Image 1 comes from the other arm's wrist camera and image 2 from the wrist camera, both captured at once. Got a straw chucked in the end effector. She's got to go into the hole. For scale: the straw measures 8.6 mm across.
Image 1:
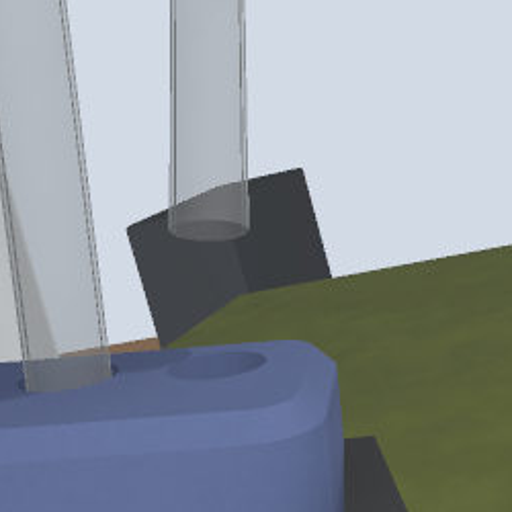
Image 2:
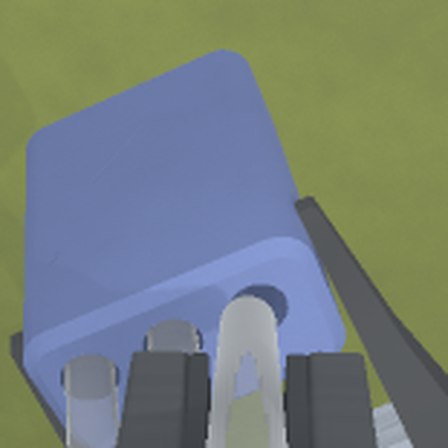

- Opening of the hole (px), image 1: x=217, y=364
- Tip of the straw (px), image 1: x=209, y=230
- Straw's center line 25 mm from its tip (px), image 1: x=207, y=23
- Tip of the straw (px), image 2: x=248, y=323
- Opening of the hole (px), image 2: x=257, y=309
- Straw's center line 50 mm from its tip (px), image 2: x=247, y=423
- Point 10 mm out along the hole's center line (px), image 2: x=266, y=345
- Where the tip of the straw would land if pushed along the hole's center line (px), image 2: x=236, y=277
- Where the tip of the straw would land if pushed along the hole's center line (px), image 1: x=221, y=346
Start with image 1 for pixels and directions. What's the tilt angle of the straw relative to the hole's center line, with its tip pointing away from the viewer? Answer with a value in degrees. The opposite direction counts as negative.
-23.3
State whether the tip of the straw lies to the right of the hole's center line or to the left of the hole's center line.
Right
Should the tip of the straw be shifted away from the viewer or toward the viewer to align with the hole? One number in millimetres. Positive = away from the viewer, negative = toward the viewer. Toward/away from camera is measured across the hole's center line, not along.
-8
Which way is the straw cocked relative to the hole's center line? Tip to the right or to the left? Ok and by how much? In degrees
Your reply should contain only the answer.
Left, 5.5°
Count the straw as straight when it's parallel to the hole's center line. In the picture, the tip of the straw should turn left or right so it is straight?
right
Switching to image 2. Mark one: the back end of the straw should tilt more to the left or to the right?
right
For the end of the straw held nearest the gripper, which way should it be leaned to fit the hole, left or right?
right
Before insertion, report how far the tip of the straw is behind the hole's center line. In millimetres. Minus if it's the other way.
-7
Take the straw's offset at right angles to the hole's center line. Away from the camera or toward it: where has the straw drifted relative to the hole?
Toward it
